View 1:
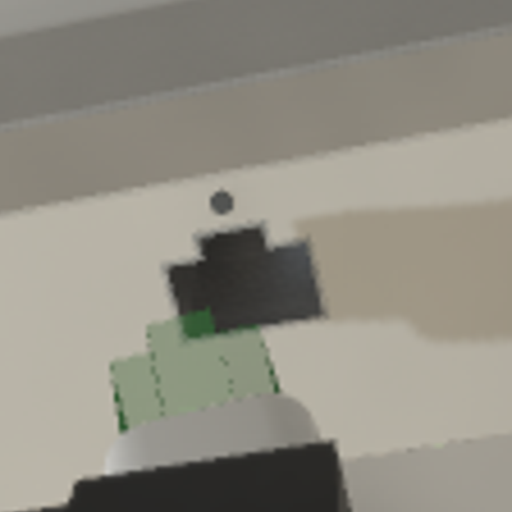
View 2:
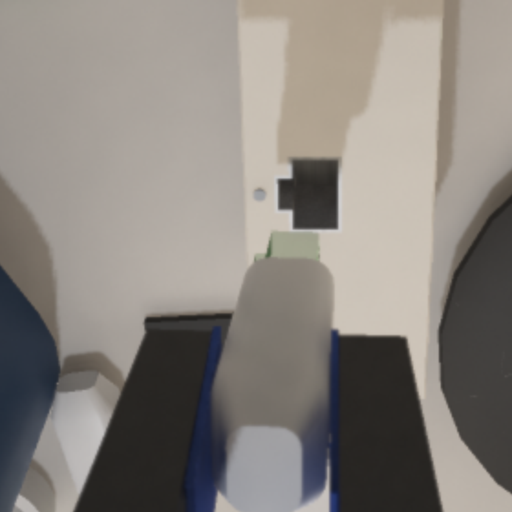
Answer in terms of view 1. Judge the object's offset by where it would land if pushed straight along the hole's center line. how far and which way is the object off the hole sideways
3.1 mm left

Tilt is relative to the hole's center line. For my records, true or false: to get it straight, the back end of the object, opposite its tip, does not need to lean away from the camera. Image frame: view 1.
False

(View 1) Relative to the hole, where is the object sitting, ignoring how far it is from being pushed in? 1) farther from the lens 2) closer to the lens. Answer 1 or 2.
2

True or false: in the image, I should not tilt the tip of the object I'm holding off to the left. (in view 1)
True

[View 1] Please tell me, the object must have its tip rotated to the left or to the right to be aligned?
To the right.
